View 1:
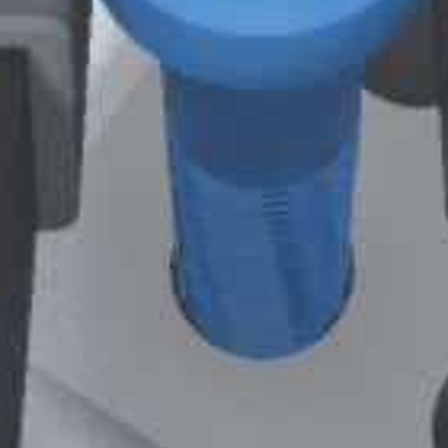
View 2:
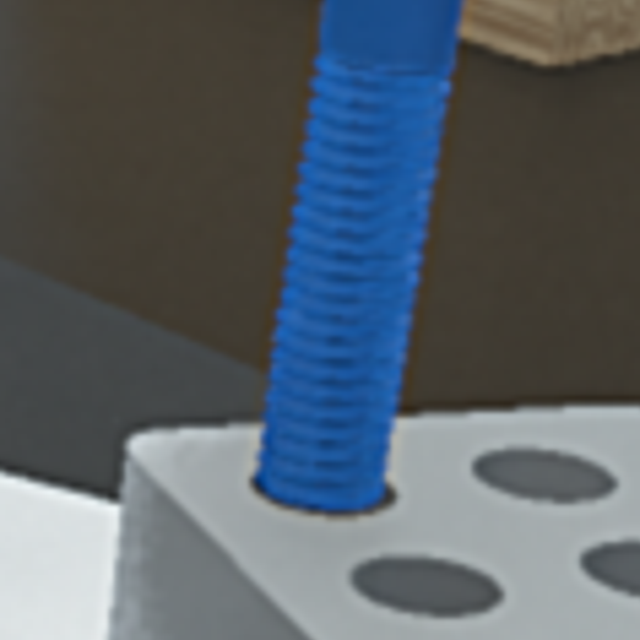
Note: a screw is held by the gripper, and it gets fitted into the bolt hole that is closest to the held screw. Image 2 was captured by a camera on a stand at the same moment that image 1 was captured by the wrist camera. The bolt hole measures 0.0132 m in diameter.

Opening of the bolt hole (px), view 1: x=262, y=267
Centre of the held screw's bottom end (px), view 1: x=262, y=280
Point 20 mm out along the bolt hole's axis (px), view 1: x=258, y=191
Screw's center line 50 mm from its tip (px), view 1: x=262, y=39
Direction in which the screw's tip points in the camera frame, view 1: [0.00, 0.40, 0.91]
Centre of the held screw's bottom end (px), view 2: x=318, y=488
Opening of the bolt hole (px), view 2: x=323, y=488
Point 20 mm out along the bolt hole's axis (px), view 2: x=351, y=278
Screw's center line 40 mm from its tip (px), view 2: x=384, y=57
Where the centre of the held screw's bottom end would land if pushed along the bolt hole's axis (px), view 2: x=317, y=491
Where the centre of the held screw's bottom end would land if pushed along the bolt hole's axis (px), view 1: x=262, y=281
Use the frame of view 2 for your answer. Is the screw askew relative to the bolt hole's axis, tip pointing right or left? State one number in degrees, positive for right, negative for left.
-1
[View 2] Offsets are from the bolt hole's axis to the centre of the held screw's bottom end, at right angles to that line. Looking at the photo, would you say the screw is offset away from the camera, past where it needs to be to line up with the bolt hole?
No
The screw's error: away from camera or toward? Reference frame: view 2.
Toward the camera.
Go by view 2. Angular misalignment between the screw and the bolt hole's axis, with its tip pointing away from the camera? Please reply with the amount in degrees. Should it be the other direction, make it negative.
-1
